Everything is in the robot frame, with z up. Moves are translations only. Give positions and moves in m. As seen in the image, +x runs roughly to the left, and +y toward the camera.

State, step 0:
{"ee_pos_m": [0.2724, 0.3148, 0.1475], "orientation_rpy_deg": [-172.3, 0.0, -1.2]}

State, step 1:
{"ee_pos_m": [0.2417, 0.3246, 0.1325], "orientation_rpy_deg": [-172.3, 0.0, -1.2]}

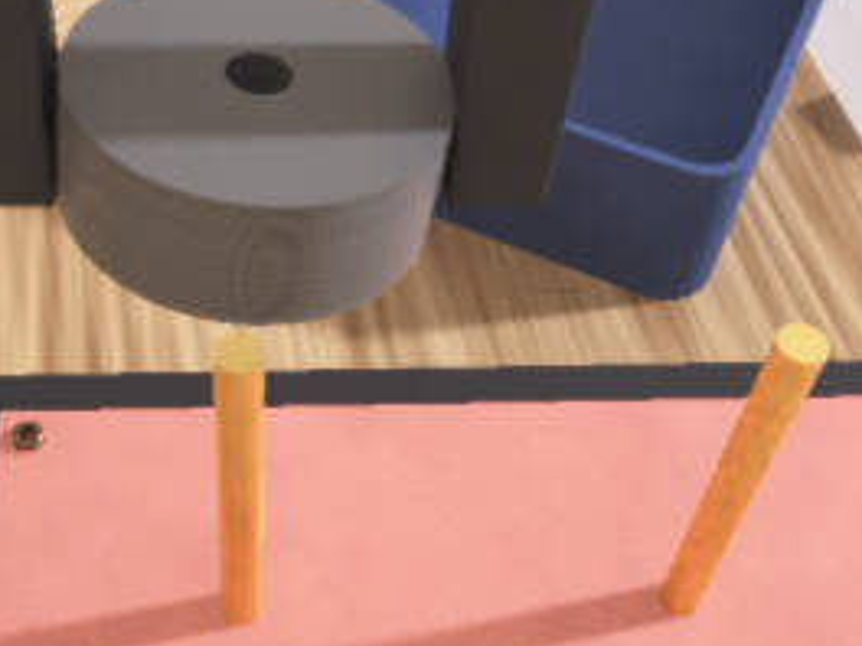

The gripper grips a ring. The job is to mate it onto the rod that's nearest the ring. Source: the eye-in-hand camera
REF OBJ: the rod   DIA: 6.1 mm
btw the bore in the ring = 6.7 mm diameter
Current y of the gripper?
0.3246 m

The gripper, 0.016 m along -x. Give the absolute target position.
[0.2257, 0.3246, 0.1325]

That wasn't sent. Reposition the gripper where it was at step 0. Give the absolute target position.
[0.2724, 0.3148, 0.1475]

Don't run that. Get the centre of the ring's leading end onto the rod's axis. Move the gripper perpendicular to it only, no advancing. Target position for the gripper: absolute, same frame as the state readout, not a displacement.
[0.2425, 0.3225, 0.1325]
